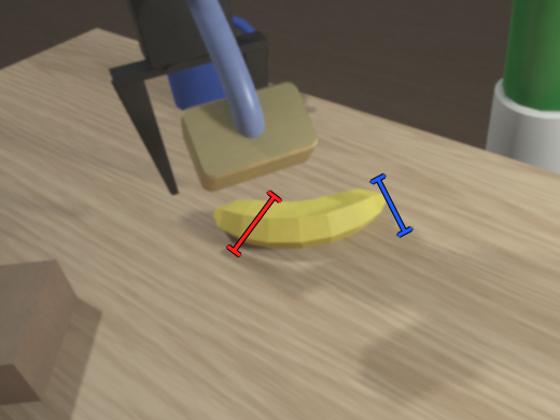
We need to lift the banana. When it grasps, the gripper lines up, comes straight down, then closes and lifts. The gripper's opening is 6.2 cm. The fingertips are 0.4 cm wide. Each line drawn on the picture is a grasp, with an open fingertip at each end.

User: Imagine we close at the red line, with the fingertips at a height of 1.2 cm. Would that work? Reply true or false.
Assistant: true
